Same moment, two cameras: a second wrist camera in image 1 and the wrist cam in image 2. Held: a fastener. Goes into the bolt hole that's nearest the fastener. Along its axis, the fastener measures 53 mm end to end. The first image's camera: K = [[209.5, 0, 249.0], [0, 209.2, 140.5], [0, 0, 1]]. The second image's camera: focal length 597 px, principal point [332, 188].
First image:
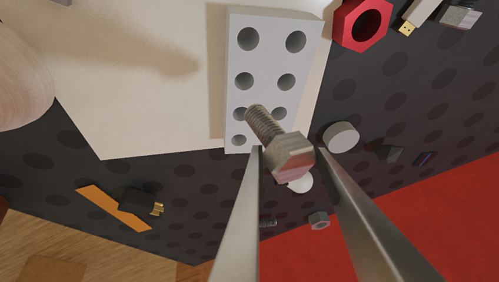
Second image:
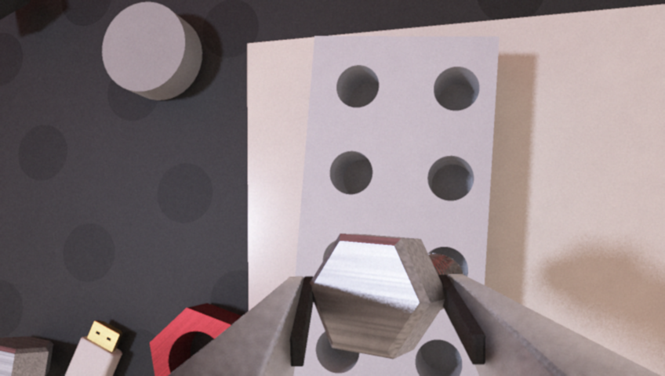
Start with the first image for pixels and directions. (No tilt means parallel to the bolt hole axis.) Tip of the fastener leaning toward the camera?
Yes
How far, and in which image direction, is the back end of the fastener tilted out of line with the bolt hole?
14° to the right
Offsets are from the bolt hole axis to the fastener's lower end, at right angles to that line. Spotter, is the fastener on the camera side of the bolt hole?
Yes
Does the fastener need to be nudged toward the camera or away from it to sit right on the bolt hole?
Away from it
